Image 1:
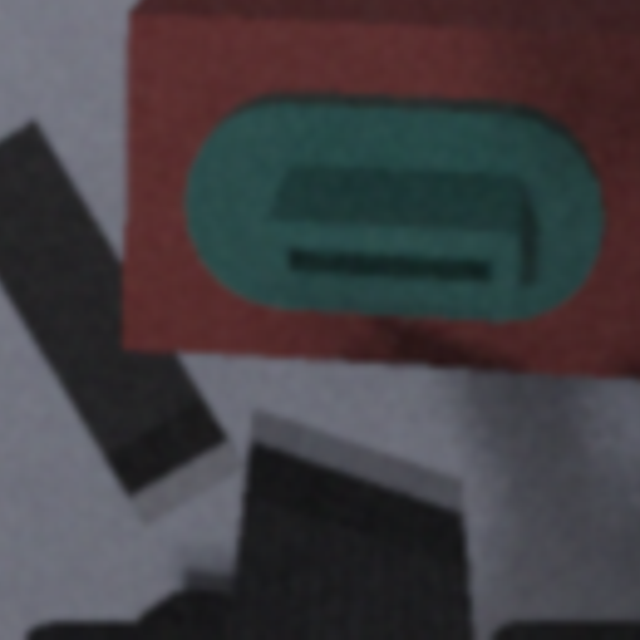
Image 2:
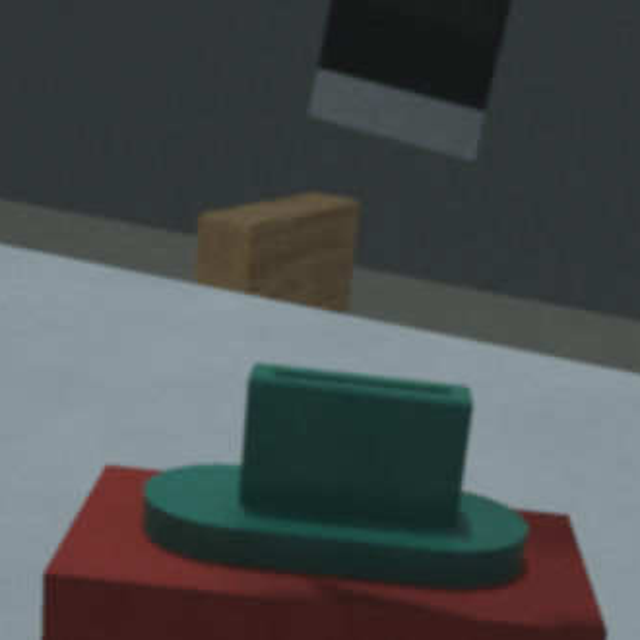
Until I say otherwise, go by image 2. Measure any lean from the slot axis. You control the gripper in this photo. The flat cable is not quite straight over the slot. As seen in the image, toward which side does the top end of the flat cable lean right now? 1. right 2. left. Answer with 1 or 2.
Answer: 1
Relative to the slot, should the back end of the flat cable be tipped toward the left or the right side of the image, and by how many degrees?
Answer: Toward the left side, 6.5 degrees
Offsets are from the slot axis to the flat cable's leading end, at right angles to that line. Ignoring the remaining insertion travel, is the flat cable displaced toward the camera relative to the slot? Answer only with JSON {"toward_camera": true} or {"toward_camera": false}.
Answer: {"toward_camera": true}
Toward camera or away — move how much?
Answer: 2.5 mm away from the camera.
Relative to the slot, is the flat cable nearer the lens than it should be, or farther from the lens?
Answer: Nearer
